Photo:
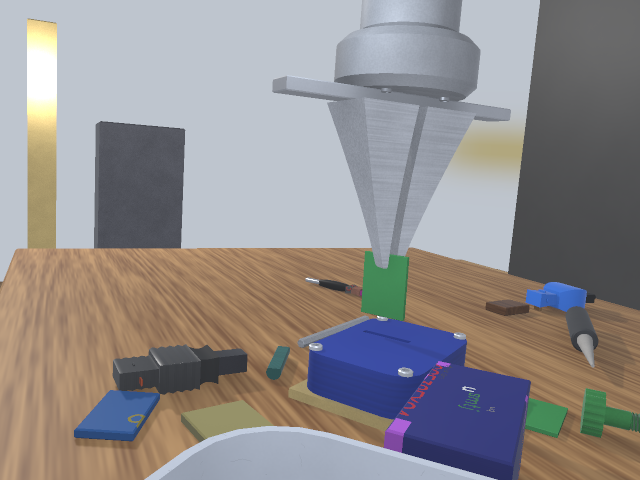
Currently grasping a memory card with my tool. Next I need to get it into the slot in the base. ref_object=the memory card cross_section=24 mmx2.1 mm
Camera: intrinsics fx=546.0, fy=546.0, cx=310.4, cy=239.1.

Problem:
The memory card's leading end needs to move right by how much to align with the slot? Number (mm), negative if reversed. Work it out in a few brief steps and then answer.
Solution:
Leading end at (382, 316), slot at (386, 336)
Gap along the axis ≈ 9.9 mm
Pushed straight in, it lands at (380, 334)
Its miss has a component of 6.0 px left
Scale that way ≈ 1.99 px/mm
Offset = 6.0 / 1.99 = 3.0 mm
=> 3.0
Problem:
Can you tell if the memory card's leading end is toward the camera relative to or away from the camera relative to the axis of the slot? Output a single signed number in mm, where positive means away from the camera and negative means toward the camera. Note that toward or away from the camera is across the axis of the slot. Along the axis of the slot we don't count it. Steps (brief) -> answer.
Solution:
Leading end at (382, 316), slot at (386, 336)
Gap along the axis ≈ 9.9 mm
Pushed straight in, it lands at (380, 334)
Its miss has a component of 0.9 px away from the camera
Scale that way ≈ 0.58 px/mm
Offset = 0.9 / 0.58 = 1.6 mm
=> 1.6
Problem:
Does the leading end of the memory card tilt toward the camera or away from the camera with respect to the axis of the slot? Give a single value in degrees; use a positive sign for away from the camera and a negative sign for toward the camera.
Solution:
0
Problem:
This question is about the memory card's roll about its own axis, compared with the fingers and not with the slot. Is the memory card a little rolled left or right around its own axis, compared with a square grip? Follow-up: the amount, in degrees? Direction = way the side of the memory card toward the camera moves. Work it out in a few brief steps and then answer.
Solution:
Across its leading end, its midline runs from (362, 311) to (403, 321)
Square in the fingers, that would run from (369, 310) to (396, 322)
So it's rolled about 26° right
=> right, 26°
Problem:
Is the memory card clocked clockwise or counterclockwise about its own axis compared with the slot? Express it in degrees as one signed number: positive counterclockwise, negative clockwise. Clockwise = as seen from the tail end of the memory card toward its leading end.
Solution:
-3
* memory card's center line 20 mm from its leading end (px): (385, 277)
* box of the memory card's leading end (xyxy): [360, 311, 404, 321]
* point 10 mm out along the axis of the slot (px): (388, 317)
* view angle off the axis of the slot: 73°
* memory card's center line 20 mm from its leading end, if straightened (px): (385, 277)
